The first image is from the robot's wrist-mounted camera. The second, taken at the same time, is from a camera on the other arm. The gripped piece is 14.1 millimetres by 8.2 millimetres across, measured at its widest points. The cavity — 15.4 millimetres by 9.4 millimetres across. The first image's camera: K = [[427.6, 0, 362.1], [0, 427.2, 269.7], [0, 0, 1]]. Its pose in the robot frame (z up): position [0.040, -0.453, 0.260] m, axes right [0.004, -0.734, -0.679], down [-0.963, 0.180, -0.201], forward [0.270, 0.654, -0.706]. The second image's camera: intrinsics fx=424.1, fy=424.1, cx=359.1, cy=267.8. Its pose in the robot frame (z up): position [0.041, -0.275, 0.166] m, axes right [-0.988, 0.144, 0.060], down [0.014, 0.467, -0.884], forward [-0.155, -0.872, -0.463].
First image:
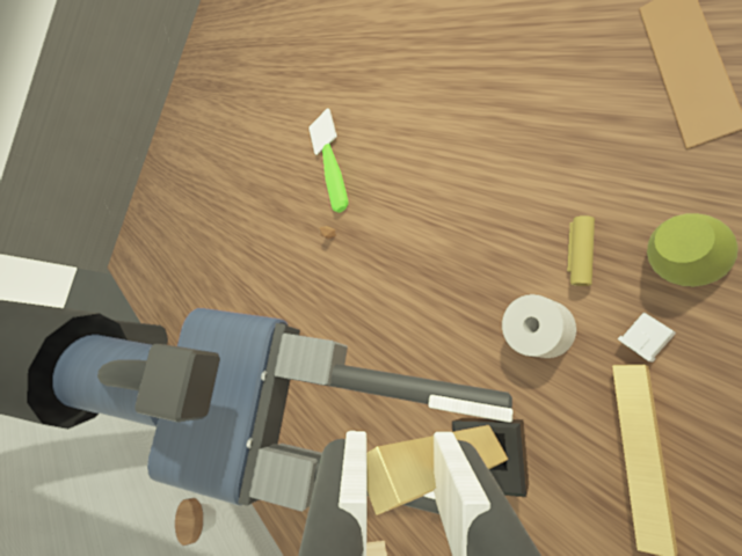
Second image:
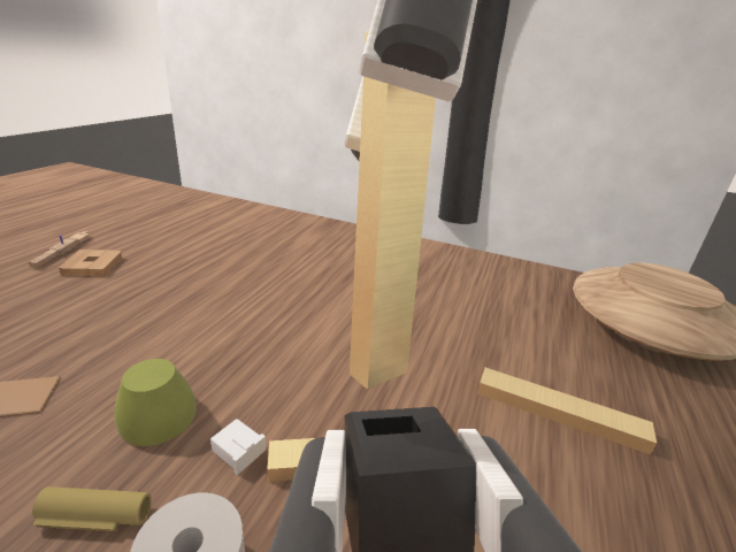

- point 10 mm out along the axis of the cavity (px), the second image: [391, 391]
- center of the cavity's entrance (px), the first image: [495, 451]
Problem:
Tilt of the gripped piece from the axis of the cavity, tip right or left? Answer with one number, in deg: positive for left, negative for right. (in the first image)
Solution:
-13
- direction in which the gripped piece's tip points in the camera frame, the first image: [0.59, 0.22, 0.78]
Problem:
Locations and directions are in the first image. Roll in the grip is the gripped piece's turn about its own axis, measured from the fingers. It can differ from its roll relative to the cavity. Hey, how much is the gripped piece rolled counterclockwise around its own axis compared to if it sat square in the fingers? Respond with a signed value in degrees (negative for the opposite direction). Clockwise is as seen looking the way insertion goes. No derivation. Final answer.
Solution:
29
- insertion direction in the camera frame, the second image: [-0.01, 0.99, 0.13]
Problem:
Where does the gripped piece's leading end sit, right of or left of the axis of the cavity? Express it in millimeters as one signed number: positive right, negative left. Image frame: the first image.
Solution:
-0.1
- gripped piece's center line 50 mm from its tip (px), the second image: [392, 194]
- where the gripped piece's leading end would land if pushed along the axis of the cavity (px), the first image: [494, 442]
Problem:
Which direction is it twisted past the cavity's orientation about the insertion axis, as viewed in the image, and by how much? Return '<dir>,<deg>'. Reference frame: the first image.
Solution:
counterclockwise,29
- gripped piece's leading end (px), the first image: [489, 446]
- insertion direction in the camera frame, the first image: [0.38, 0.25, 0.89]
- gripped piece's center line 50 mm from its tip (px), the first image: [434, 462]
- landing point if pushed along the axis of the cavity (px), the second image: [377, 426]
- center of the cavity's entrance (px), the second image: [390, 425]
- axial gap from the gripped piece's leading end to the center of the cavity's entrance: 15.6 mm
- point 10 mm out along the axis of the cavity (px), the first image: [492, 454]
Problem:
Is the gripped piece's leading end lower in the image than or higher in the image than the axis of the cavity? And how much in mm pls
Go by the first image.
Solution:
higher, 3.7 mm
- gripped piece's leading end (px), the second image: [378, 373]
